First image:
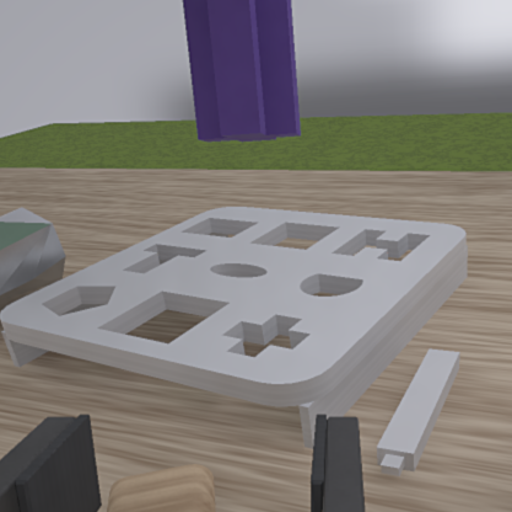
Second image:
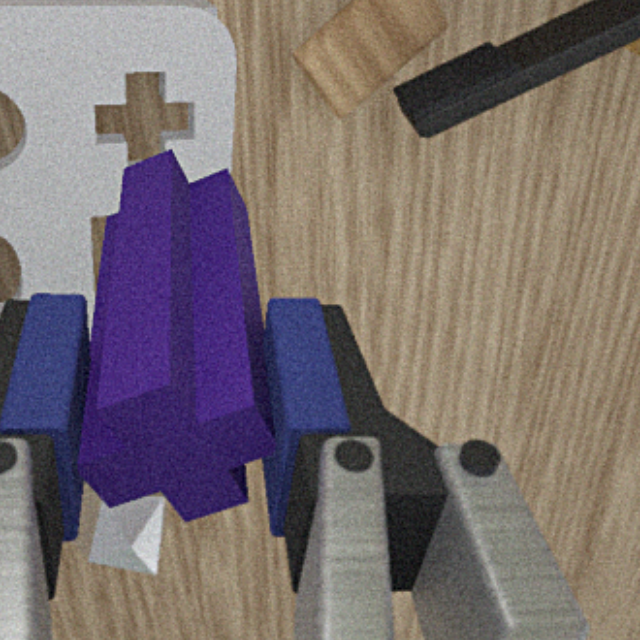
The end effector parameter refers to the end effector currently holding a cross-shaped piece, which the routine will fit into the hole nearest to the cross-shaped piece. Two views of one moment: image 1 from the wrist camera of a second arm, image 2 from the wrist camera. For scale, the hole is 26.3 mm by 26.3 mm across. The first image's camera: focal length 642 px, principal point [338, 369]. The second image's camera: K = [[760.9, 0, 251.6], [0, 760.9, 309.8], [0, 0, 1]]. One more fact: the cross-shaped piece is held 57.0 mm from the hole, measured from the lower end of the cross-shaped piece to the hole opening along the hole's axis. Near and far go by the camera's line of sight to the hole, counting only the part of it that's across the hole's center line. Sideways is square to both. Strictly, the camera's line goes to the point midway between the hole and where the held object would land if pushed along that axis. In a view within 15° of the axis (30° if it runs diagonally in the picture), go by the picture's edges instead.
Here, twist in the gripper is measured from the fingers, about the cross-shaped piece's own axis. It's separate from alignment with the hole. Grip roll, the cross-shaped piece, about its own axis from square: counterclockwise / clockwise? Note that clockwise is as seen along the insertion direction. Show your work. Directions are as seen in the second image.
Across its tip, its midline runs from [118, 236] to [237, 188]
Square in the fingers, that would run from [110, 210] to [242, 214]
So it's rolled about 27° counterclockwise
Answer: Counterclockwise
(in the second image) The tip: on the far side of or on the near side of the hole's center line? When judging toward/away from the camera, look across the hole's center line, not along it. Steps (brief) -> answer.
The second image: tip at [177, 212], hole at [145, 122]
The first image: tip at [250, 137], hole at [265, 334]
Let g be the gap along the axis, d the offset away from the second image's camera, and s the offset to the right in the second image
s ≈ -4.0 mm
In the second image it looks 17.8 mm out along the axis: 0.37 g + 0.93 d + 0.02 s = 17.8
In the first image it looks 52.5 mm out along the axis: 0.89 g + 0.08 d - 0.44 s = 52.5
Solving: g = 57.3 mm, d = -3.6 mm
Answer: Near side
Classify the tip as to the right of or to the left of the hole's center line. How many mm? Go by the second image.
Left, 4.0 mm
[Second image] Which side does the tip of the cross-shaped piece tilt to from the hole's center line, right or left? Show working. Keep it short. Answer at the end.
Tip at [177, 212]
50 mm back along its center line: [177, 389]
If it were straight, that would be at [256, 357]
The difference has a component of 84.7 px left
At about 6.82 px/mm, that's 84.7 / 6.82 = 12.4 mm
Its rear end leans asin(12.4 / 50) = 14° that way, so its tip points right
Answer: Right
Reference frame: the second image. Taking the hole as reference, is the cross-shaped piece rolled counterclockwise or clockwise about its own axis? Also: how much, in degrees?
Counterclockwise, 27 deg
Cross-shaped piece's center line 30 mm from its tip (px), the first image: [239, 12]
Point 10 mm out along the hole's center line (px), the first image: [260, 304]
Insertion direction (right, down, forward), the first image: [0.08, 0.86, 0.51]
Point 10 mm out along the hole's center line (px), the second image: [154, 136]
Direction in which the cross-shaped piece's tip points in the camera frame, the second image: [-0.08, -0.62, 0.78]
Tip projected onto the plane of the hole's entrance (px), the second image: [125, 118]
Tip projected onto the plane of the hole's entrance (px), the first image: [278, 327]
